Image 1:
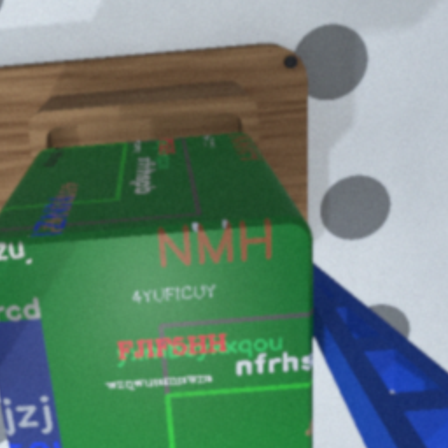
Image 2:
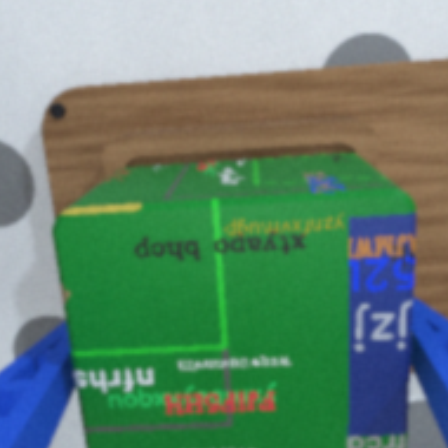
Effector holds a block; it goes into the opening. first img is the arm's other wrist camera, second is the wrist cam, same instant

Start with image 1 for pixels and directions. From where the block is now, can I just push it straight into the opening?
Yes. It's lined up and straight, so guide it straight in.
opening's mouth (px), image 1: (150, 210)
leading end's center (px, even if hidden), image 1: (152, 239)
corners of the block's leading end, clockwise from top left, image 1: (37, 151), (249, 134), (256, 318), (65, 333)
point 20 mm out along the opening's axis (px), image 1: (151, 244)
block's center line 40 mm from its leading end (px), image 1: (153, 345)
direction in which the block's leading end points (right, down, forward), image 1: [0.00, -0.27, 0.96]
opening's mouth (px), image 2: (244, 264)
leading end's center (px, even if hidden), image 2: (242, 284)
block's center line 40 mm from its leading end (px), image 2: (240, 352)
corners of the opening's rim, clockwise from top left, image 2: (121, 157), (358, 141), (355, 362), (146, 371)
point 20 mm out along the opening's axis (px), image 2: (243, 288)
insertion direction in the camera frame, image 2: [0.05, -0.38, 0.92]
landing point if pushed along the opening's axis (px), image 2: (243, 264)
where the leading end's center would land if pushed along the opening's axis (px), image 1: (152, 211)
